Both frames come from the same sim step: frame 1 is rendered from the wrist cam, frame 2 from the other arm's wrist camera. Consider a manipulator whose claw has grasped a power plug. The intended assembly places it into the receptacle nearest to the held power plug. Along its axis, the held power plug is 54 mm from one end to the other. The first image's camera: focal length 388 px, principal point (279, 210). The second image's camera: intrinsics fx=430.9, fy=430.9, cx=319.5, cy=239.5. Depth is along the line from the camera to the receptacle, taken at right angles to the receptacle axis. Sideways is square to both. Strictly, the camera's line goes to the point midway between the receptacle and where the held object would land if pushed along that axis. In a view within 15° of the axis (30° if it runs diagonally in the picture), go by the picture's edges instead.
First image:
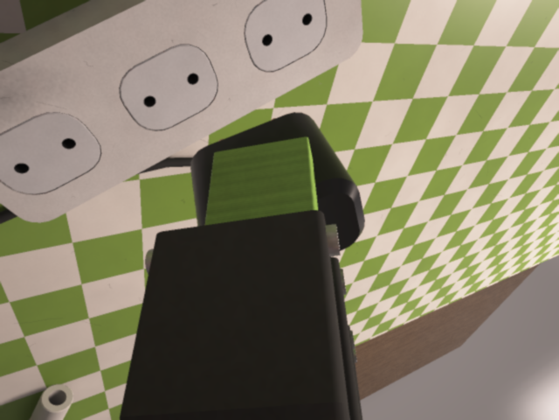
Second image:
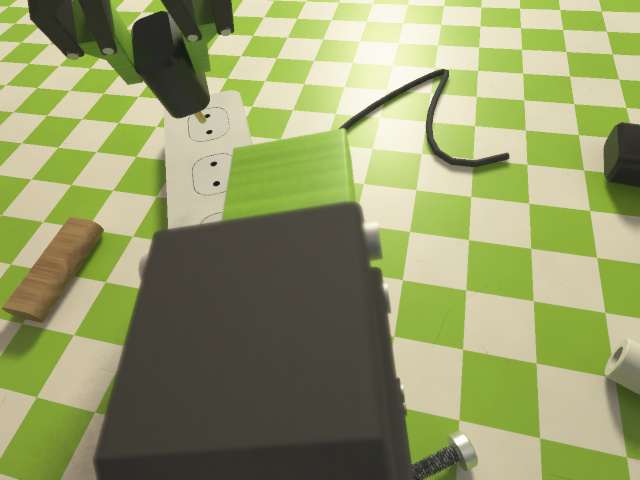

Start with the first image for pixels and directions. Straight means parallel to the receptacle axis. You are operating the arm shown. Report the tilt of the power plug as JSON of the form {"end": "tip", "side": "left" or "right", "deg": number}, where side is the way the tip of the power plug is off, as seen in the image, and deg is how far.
{"end": "tip", "side": "right", "deg": 10}
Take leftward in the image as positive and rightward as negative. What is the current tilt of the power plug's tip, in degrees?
-10°
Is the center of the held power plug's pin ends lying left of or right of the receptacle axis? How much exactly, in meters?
right, 0.014 m
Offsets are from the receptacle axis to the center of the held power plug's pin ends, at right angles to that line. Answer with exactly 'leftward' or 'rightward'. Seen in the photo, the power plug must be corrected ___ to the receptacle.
leftward
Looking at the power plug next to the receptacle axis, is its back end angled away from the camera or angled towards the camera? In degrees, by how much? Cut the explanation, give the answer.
towards, 11°
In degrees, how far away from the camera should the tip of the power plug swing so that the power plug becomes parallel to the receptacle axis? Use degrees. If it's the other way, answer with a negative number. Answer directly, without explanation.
-11
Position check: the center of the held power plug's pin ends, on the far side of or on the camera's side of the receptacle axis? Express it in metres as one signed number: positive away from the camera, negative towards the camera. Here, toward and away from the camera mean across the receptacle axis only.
0.006
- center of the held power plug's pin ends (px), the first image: (248, 133)
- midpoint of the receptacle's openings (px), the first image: (171, 90)
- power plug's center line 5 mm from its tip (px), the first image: (251, 140)
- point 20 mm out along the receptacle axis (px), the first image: (188, 115)
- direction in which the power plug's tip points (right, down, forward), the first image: [-0.24, -0.63, 0.74]
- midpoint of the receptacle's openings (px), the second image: (215, 173)
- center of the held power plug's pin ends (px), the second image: (201, 109)
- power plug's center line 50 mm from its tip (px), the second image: (156, 44)
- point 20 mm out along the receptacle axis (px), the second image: (206, 150)
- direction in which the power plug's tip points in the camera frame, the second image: [0.19, 0.37, 0.91]
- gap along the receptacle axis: 0.040 m
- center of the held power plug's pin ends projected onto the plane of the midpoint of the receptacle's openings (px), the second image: (218, 157)
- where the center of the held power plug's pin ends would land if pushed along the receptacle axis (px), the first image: (207, 81)
